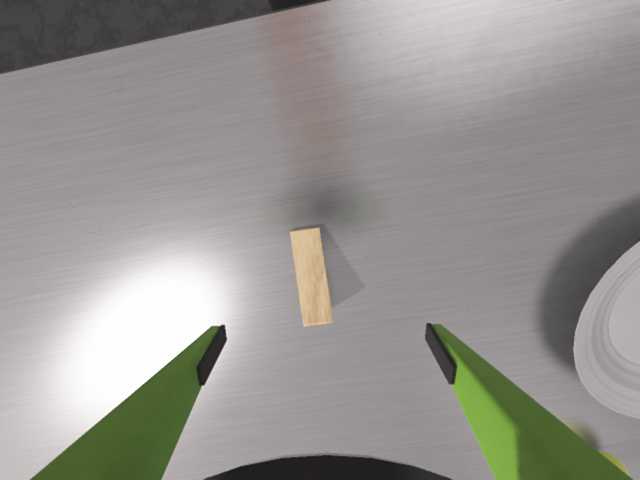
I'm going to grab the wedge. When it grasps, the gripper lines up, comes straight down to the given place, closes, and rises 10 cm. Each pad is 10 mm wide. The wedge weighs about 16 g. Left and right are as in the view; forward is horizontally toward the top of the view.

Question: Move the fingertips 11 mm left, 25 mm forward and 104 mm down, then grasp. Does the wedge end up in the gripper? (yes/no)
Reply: no

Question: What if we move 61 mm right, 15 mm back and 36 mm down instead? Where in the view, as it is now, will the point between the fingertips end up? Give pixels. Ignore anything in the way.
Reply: (419, 318)

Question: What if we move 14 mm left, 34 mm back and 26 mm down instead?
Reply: (303, 352)
